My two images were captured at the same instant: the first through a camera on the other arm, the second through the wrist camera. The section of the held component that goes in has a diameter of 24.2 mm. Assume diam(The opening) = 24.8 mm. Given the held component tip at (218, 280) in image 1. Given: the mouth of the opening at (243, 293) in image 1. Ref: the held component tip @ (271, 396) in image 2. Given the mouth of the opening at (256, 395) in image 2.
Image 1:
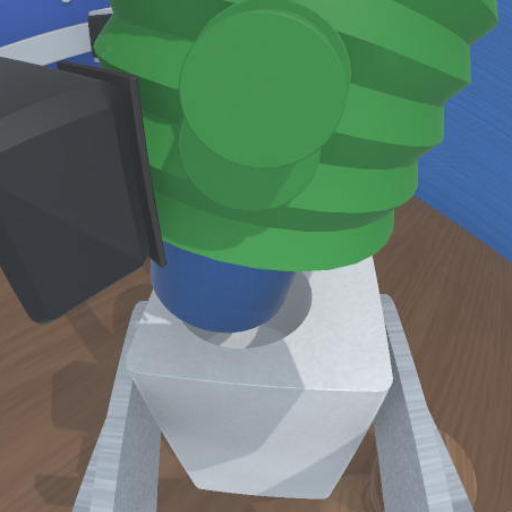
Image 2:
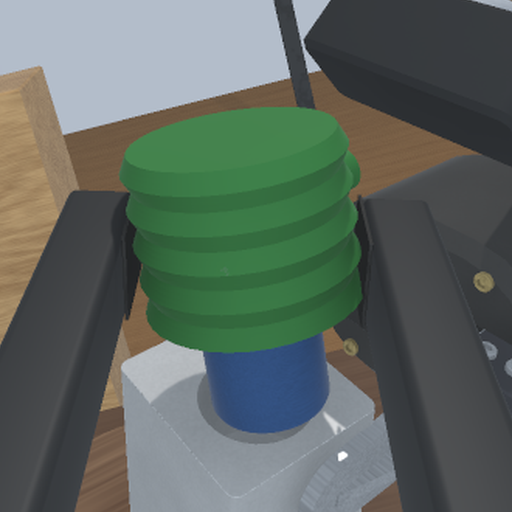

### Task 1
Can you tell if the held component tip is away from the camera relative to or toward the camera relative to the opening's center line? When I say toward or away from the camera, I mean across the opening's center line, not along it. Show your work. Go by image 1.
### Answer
Image 1: leading end at (218, 280), opening at (243, 293)
Image 2: leading end at (271, 396), opening at (256, 395)
Let g be the gap along the axis, d the offset away from image 1's camera, and s the offset to the right in image 1
s ≈ -4.3 mm
In image 1 it looks 2.5 mm out along the axis: 0.7 g + 0.71 d + 0.03 s = 2.5
In image 2 it looks 0.0 mm out along the axis: 0.7 g - 0.57 d + 0.43 s = 0.0
Solving: g = 3.1 mm, d = 0.6 mm
=> away
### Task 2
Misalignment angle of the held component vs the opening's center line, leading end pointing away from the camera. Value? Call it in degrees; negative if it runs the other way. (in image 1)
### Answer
3
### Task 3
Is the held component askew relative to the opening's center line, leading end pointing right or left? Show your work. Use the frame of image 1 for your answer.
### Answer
Leading end at (218, 280)
30 mm back along its center line: (260, 119)
If it were straight, that would be at (200, 112)
The difference has a component of 59.1 px right
At about 7.69 px/mm, that's 59.1 / 7.69 = 7.7 mm
Its rear end leans asin(7.7 / 30) = 15° that way, so its leading end points left
=> left
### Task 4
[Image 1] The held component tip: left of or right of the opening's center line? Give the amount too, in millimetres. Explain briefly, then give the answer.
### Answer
Leading end at (218, 280), opening at (243, 293)
Gap along the axis ≈ 3.1 mm
Pushed straight in, it lands at (219, 292)
Its miss has a component of 23.7 px left
Scale that way ≈ 5.5 px/mm
Offset = 23.7 / 5.5 = 4.3 mm
=> left, 4.3 mm
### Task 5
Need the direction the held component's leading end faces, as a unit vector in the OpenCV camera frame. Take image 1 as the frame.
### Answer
[-0.26, 0.71, 0.66]
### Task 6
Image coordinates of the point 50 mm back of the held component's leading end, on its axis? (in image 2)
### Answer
(235, 165)
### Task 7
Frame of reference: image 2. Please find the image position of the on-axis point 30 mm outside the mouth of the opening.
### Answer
(260, 280)
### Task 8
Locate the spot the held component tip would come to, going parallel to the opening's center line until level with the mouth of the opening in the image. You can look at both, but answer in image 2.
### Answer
(270, 408)
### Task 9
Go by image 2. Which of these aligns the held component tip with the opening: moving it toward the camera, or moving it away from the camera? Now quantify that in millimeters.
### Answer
away, 3.1 mm
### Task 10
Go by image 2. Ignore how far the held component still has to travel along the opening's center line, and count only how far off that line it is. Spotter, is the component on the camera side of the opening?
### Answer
Yes
